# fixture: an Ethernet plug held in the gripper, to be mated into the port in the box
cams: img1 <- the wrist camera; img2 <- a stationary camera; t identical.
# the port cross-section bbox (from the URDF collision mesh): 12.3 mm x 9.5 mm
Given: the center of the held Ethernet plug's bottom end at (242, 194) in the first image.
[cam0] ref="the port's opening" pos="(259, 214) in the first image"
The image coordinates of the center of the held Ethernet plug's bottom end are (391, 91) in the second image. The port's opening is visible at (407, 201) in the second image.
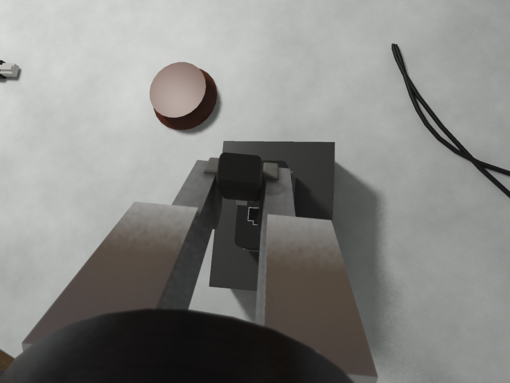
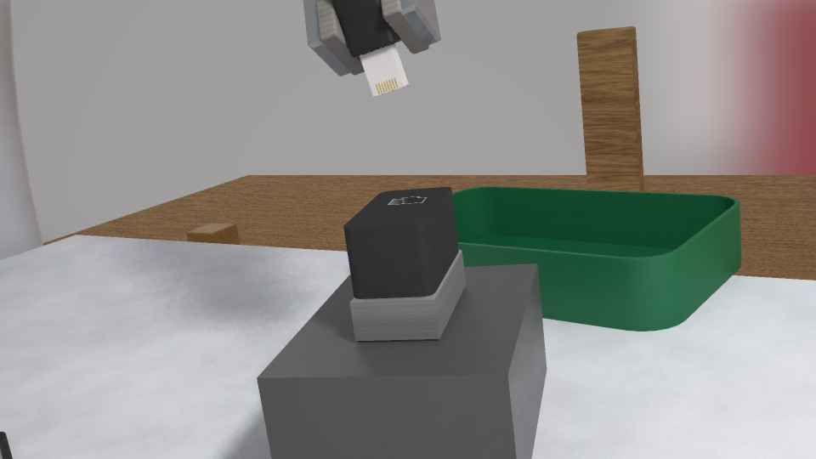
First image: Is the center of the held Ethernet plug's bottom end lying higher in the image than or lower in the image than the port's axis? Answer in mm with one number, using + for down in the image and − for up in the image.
-3.9

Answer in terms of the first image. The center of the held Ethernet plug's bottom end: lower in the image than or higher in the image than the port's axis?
higher

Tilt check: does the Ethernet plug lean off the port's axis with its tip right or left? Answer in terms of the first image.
left

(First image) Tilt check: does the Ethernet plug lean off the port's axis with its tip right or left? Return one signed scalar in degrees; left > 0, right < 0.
12

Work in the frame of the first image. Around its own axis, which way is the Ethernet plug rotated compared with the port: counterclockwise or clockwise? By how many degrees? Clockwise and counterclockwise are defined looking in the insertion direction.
1 degree clockwise

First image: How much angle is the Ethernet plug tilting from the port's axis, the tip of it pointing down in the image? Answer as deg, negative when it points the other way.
-1

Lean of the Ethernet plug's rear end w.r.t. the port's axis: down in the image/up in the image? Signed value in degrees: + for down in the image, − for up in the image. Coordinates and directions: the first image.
1
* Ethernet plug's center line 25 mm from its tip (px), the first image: (241, 183)
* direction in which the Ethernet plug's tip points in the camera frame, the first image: [-0.02, 0.18, 0.98]
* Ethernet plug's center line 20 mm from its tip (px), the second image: (372, 35)
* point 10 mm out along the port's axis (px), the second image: (403, 174)
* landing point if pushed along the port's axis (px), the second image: (405, 203)
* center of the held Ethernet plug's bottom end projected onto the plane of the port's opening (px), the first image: (258, 207)

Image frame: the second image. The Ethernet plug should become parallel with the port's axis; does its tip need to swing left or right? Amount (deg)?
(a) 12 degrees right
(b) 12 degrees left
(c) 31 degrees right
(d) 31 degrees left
b

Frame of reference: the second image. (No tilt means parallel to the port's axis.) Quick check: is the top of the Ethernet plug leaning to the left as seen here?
Yes.
